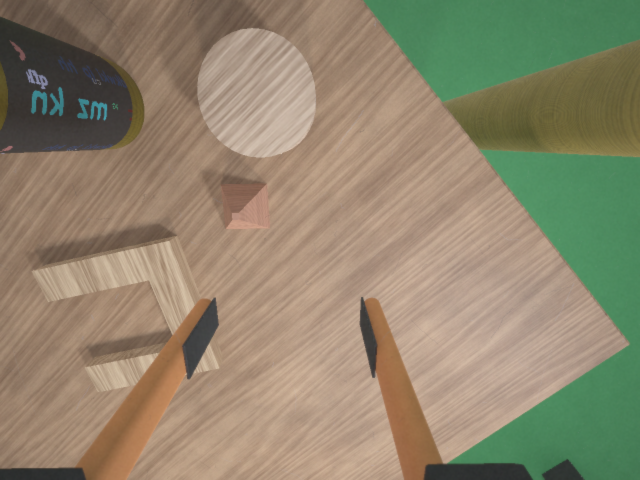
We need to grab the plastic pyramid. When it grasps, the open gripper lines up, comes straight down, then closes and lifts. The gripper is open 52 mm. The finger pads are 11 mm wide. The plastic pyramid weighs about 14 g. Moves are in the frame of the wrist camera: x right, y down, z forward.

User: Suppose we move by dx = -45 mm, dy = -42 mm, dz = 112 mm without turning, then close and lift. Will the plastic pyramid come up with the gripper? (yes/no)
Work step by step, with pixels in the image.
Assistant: Open fingertips: [206, 217] and [278, 217]
Their height above the table: 15 mm
Way in: clear.
The fingers overlap it by 17 mm from their tips.
Width at the pads: 20 mm
Once gripped, the pads press on it about 25° from head-on.
Weight: about 14 g
Center of mass: [243, 209], 5 mm horizontally from the middle of where it's gripped
The pads can hold that.
Answer: yes
